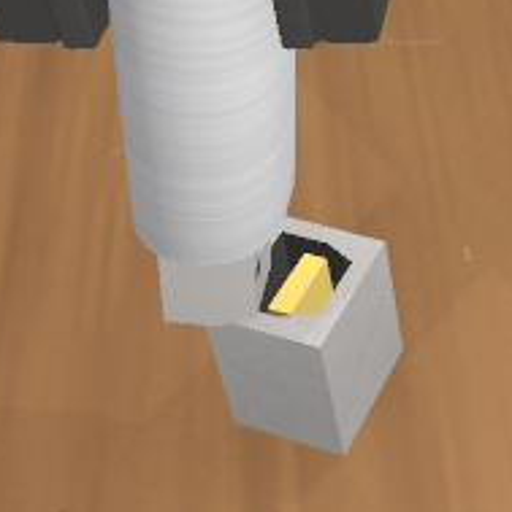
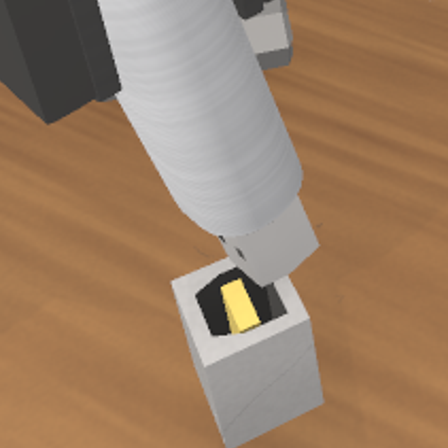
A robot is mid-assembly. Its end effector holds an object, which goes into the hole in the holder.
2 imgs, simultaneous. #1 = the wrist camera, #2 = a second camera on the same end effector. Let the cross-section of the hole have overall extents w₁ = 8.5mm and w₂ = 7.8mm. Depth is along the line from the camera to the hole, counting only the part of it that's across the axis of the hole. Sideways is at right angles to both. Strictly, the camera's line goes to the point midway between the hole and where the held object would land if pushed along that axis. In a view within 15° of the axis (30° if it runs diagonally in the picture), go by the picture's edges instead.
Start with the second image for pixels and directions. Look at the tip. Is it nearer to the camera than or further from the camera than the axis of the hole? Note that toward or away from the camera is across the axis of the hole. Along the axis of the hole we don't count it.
further

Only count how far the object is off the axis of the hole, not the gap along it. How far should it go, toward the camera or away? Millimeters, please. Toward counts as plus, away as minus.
+4.4 mm

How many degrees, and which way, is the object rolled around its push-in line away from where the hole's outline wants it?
17.6° counterclockwise.

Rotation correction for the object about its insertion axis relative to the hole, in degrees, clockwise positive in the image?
+17.6

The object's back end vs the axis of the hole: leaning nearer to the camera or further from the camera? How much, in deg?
nearer, 2.1 degrees

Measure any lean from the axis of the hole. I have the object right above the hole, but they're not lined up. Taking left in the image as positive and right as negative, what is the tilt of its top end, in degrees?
9.5°
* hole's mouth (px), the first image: (296, 277)
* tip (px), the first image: (221, 287)
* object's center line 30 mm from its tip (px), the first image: (208, 36)
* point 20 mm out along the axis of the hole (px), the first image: (257, 110)
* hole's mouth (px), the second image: (239, 299)
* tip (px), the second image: (272, 251)
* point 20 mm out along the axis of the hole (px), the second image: (208, 166)
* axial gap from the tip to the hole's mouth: 0.8 mm
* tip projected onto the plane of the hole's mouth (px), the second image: (273, 256)
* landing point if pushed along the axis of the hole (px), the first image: (222, 293)

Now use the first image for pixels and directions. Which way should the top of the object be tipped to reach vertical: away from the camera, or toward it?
away

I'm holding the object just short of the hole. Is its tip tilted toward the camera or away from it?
Away from the camera.
